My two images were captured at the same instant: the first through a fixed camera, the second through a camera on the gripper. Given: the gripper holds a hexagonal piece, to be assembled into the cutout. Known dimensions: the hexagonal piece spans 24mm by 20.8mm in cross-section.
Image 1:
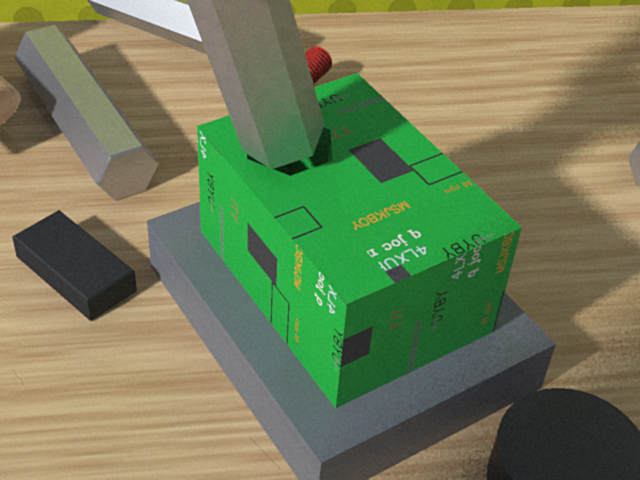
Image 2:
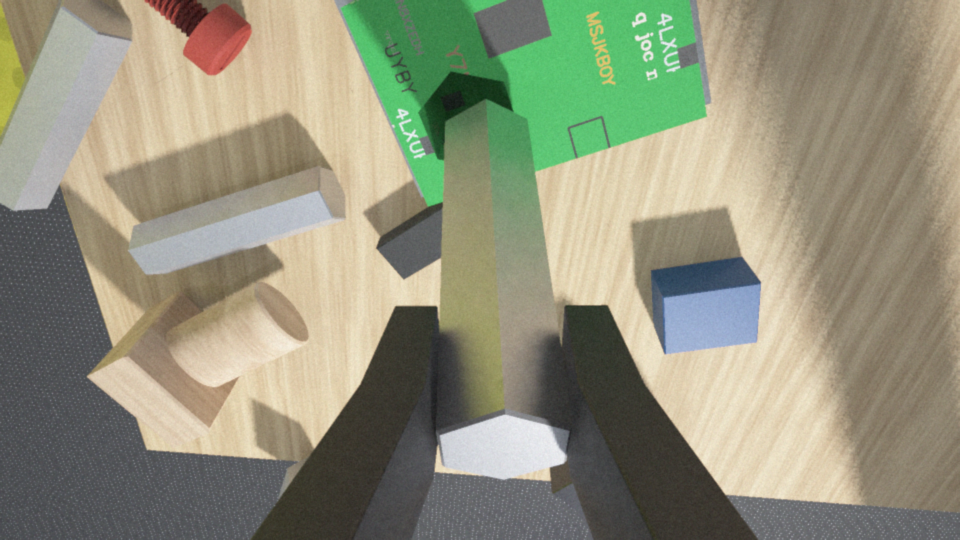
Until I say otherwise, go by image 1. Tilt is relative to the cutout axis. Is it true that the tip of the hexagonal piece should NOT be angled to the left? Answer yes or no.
no
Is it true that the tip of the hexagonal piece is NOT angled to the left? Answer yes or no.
yes
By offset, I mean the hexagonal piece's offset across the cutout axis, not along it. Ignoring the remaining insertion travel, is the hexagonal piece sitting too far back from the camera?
No.
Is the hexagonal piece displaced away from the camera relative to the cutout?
No
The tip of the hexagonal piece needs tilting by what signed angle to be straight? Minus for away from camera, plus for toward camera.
+6°
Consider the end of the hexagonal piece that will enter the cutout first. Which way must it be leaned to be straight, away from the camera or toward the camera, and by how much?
Toward the camera, 6°
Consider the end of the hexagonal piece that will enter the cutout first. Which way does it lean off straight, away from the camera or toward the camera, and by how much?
Away from the camera, 6°
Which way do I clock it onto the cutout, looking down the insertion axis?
Counterclockwise
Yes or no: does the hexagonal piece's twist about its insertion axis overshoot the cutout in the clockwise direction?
Yes
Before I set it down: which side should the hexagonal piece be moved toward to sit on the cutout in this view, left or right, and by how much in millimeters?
Right, 1.6 millimeters
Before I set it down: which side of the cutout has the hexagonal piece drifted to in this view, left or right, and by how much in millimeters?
Left, 1.6 millimeters
